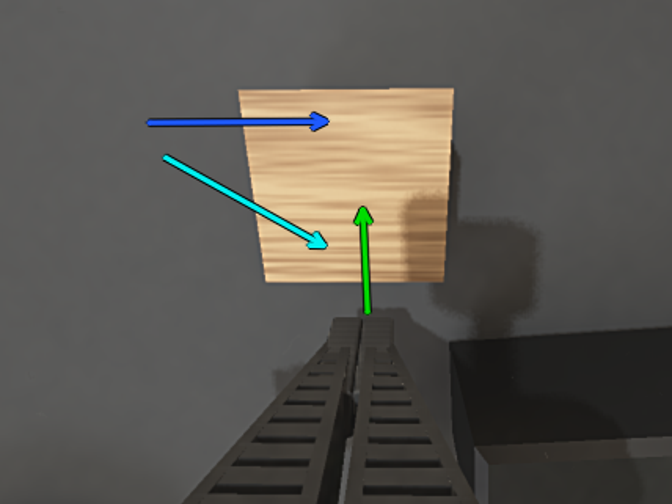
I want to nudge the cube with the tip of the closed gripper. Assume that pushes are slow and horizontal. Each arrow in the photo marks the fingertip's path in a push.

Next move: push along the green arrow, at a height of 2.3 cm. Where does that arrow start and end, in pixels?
From (367, 312) to (362, 209)

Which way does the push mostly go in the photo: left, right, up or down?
up

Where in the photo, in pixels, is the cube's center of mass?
(359, 176)

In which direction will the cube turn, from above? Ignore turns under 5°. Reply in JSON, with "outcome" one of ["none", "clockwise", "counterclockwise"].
{"outcome": "none"}
